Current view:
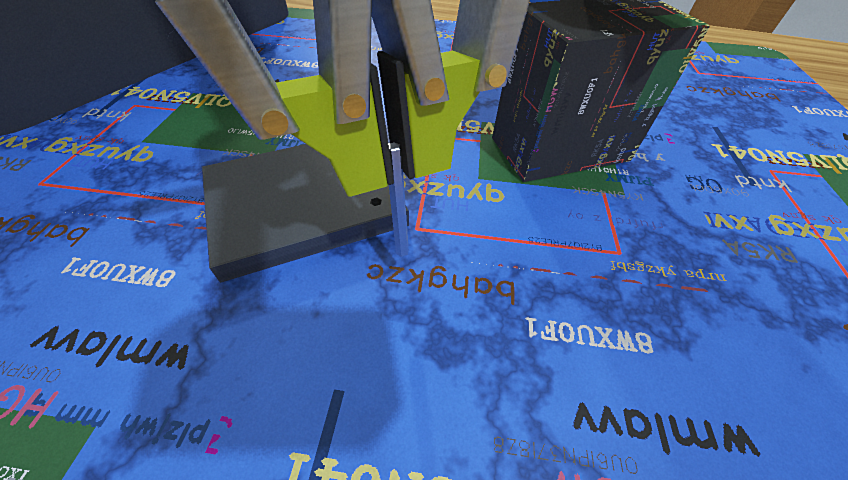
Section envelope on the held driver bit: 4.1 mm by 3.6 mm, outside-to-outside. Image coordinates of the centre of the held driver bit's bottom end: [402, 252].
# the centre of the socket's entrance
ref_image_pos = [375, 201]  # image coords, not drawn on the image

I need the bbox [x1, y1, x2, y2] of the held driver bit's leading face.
[396, 248, 408, 257]
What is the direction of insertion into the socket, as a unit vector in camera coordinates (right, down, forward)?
[-0.03, 0.63, 0.77]
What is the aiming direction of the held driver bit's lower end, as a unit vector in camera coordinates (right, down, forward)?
[0.02, 0.74, 0.68]
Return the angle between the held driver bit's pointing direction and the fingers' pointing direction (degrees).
5
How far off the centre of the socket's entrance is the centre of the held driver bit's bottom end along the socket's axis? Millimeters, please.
5.1 mm
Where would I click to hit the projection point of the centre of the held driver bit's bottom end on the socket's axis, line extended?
[374, 191]
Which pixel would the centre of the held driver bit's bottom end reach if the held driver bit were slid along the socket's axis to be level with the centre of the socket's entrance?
[402, 262]
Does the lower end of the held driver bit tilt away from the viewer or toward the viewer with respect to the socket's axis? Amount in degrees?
8 deg toward
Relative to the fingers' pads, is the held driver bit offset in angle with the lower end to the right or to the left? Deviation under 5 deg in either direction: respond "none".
none
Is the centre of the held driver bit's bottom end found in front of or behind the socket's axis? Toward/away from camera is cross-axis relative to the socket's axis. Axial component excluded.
in front
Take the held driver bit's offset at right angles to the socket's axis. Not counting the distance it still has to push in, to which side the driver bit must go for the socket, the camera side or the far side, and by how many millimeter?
To the far side, 27.8 mm.
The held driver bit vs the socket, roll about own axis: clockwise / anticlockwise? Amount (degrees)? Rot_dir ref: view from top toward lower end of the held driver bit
Can't tell exactly from this view: probably between 21 deg clockwise and 9 deg anticlockwise. I'd look again from closer, or from another side.
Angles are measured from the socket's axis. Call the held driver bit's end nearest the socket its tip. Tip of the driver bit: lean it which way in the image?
Left
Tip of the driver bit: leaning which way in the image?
Right
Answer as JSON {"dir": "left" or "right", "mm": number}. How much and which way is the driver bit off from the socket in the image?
{"dir": "right", "mm": 7.5}
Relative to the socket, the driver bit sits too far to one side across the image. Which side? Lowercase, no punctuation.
right
